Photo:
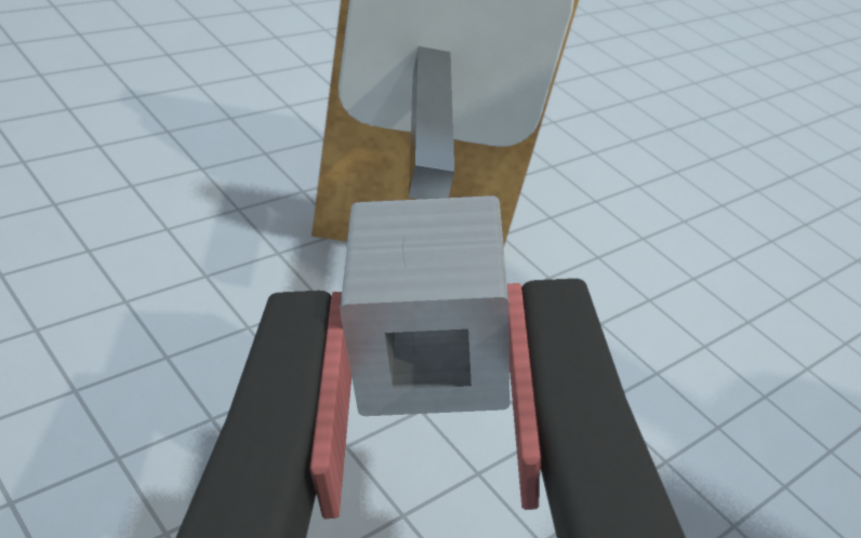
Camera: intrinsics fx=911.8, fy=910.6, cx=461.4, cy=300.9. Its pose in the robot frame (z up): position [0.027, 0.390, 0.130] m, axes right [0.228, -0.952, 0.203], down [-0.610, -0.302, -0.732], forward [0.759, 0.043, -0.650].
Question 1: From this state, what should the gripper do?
Roll the held part 14 deg clockwise, as seen from its tail end. Then slide it straight on.
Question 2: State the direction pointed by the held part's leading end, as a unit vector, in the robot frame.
[0.97, 0.26, 0.00]
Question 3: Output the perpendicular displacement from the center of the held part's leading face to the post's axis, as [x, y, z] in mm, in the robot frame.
[0.0, -0.1, 1.0]
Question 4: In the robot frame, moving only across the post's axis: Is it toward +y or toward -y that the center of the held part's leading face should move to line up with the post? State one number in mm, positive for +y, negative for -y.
0
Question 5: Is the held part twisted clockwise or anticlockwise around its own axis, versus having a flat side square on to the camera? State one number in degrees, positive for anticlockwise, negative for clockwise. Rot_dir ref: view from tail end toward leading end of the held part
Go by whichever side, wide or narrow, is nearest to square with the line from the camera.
4
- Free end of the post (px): (431, 184)
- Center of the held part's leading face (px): (429, 255)
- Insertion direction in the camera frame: [-0.02, -0.67, 0.74]
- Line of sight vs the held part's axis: 39 deg
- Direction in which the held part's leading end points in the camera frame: [-0.02, -0.67, 0.74]
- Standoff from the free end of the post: 17 mm
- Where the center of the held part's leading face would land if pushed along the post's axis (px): (429, 189)
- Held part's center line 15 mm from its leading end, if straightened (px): (429, 327)
